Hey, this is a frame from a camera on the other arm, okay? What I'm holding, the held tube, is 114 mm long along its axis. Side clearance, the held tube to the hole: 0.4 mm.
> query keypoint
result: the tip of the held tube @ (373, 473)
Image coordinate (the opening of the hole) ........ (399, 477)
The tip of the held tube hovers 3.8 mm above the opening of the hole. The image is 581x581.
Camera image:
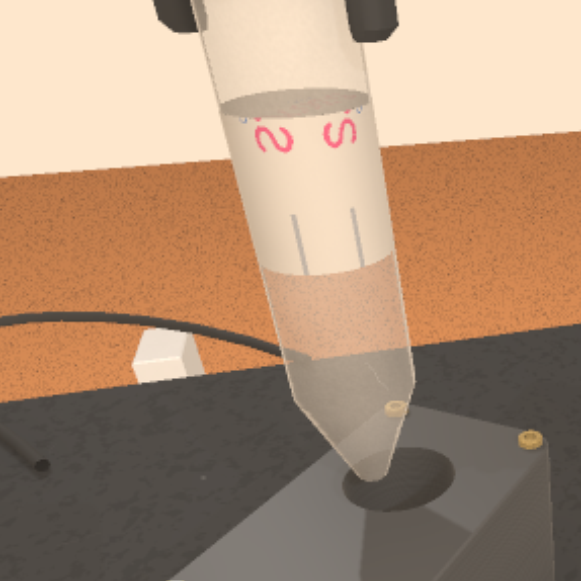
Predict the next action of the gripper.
Shift the held tube 6.0 mm right and 1.7 mm farther from the camera. Then slide it straight in.
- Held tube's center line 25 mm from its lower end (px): (354, 384)
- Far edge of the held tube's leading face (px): (371, 465)
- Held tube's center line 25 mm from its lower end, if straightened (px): (354, 384)
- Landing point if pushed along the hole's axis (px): (375, 485)
